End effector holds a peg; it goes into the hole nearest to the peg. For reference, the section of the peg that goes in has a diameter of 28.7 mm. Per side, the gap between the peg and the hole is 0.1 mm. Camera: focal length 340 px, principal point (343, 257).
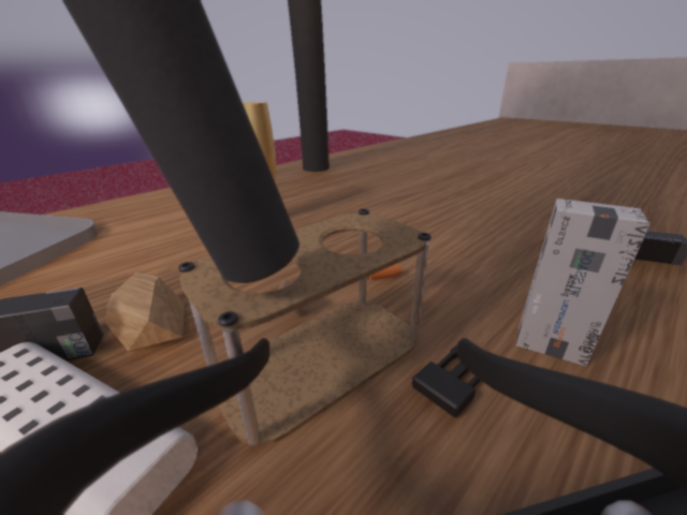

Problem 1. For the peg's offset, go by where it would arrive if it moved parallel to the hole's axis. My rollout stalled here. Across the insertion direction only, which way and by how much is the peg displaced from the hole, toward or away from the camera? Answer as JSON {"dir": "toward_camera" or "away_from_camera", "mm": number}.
{"dir": "toward_camera", "mm": 14.4}
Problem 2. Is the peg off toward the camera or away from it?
toward
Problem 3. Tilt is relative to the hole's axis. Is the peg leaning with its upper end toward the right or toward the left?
Its upper end is leaning toward the left.
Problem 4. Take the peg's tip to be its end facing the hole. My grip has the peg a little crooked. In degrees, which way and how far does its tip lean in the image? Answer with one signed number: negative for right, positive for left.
-16°
